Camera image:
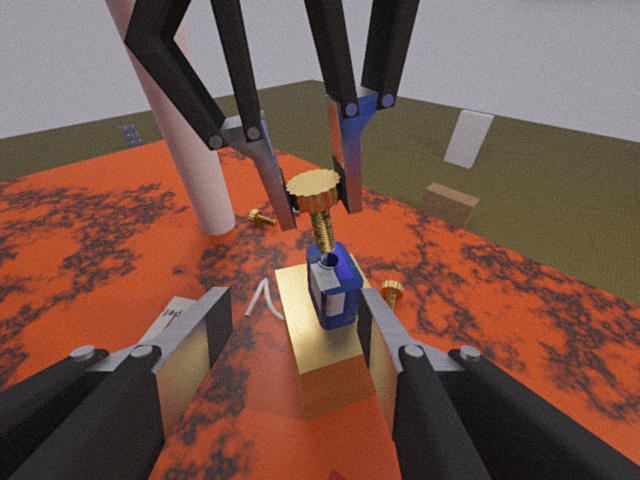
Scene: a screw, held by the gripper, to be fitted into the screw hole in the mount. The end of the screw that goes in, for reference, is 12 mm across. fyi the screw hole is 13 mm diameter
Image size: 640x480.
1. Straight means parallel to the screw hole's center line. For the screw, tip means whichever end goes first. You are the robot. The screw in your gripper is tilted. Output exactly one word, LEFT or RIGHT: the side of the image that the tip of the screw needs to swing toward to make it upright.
LEFT
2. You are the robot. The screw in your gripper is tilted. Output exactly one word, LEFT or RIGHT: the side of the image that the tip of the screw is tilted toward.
RIGHT
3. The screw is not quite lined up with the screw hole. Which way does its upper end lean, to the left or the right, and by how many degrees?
To the left, 11°
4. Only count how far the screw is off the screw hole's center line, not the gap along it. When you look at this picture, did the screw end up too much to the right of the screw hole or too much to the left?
left
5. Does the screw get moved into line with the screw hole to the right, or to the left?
right
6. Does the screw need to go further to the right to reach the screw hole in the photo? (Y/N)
Y
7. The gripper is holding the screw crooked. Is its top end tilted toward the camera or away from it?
away
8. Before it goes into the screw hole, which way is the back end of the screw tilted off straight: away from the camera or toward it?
The back end is tilted 2° away from the camera.
